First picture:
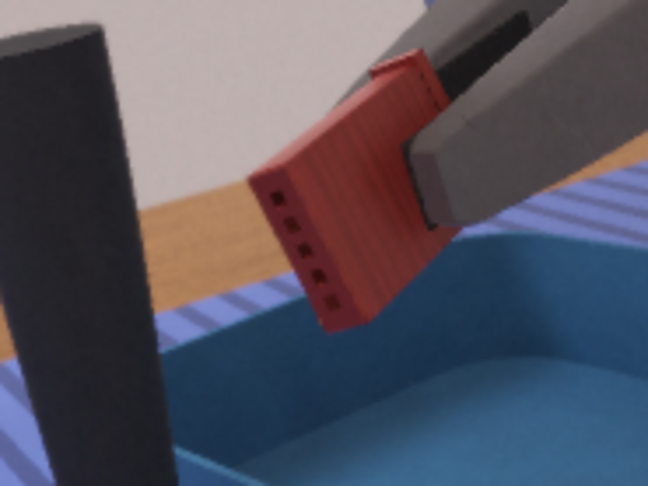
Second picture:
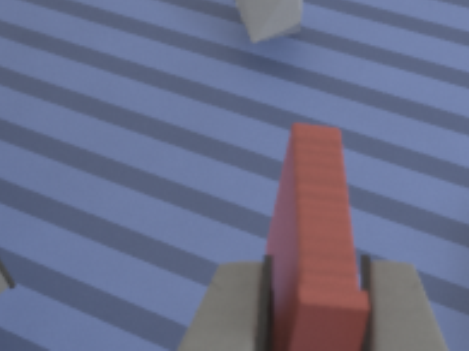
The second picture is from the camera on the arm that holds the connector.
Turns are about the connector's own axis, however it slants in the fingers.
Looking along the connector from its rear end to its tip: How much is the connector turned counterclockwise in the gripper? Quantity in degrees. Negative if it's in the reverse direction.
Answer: -11
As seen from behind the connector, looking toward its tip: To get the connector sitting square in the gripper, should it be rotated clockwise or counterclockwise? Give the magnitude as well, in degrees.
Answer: 11° counterclockwise
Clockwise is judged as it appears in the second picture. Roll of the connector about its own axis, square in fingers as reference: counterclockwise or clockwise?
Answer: clockwise
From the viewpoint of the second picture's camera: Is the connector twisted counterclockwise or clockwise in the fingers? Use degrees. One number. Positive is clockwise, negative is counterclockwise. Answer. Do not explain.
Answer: 11
